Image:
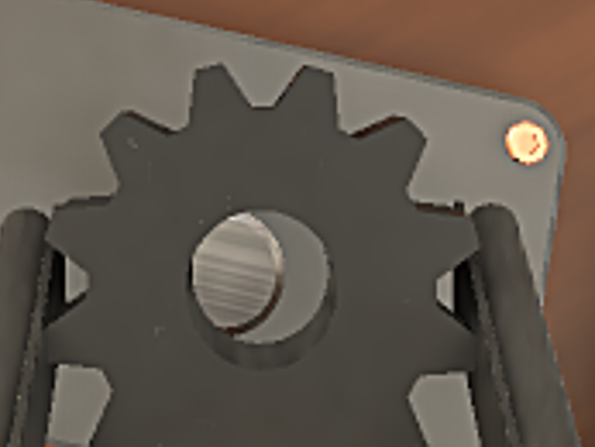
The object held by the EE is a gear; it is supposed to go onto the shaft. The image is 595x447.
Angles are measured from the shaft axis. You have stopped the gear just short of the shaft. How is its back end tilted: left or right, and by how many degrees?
Left, 3°

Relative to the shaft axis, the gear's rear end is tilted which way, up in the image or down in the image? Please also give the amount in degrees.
1 deg down

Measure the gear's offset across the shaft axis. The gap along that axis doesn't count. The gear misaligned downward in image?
No
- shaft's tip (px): [225, 273]
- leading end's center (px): [259, 270]
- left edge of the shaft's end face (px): [174, 273]
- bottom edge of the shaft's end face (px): [225, 327]
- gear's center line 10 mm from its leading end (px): [260, 281]
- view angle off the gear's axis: 5 deg
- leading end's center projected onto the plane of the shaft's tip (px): [254, 263]
